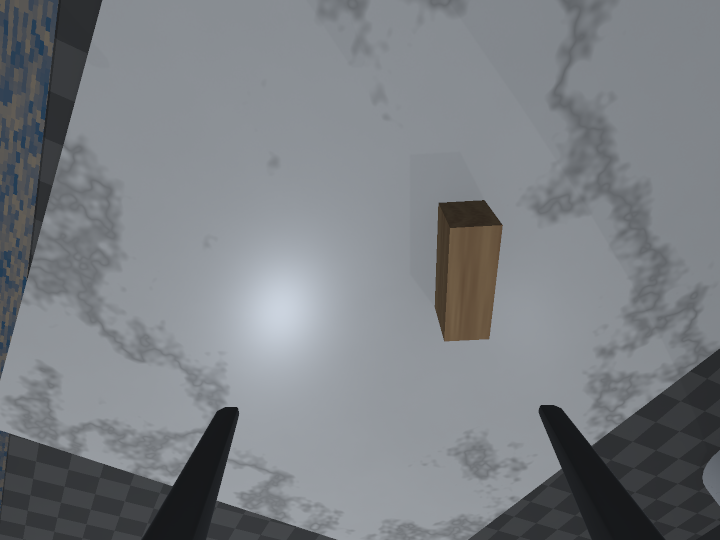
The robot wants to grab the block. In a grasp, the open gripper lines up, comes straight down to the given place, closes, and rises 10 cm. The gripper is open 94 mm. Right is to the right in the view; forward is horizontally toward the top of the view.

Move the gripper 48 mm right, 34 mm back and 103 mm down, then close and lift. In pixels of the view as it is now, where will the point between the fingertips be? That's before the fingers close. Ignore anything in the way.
[460, 308]

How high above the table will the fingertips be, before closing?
7 mm

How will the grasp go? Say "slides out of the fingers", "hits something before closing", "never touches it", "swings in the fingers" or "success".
success
